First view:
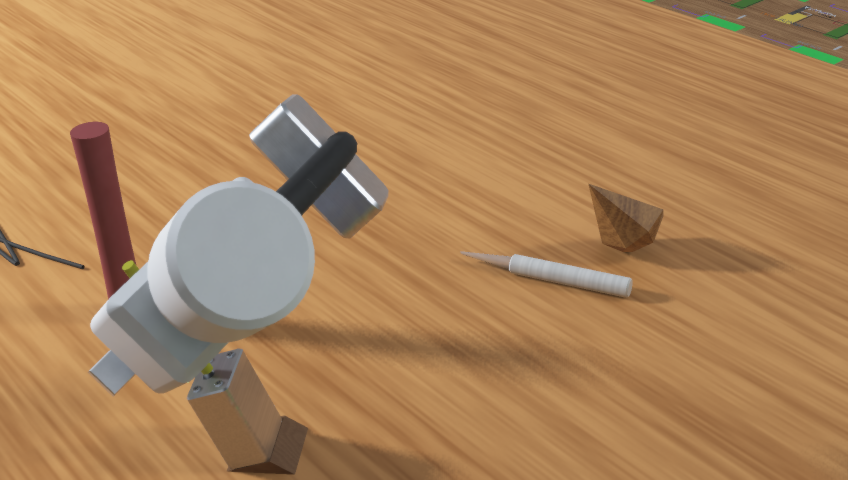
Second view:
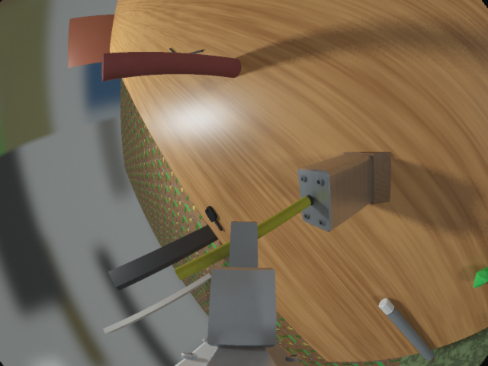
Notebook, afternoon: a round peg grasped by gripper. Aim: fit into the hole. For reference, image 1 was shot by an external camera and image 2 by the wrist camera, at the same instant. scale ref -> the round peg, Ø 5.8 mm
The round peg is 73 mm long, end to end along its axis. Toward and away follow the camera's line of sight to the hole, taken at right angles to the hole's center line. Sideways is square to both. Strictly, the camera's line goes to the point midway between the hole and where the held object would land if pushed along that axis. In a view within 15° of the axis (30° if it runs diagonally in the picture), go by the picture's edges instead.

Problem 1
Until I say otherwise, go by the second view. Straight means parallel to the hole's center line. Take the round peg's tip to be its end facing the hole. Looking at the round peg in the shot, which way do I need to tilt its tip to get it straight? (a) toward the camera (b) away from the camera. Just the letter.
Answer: b
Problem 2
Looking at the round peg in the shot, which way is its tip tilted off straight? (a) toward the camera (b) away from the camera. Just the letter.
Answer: a
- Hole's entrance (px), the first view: (208,375)
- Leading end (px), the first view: (207,370)
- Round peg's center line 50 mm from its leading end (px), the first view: (154,299)
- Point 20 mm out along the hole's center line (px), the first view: (189,343)
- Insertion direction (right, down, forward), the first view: [0.36, 0.81, 0.47]
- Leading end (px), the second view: (307,201)
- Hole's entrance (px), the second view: (309,200)
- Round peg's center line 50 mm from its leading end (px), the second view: (223,251)
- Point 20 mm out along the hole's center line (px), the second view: (280,213)
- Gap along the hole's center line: 2 mm
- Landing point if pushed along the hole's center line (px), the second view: (310,199)
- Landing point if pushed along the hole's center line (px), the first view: (209,373)
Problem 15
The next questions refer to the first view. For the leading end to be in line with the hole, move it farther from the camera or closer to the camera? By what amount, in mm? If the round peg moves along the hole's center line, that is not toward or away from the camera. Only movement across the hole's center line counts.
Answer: 0 mm
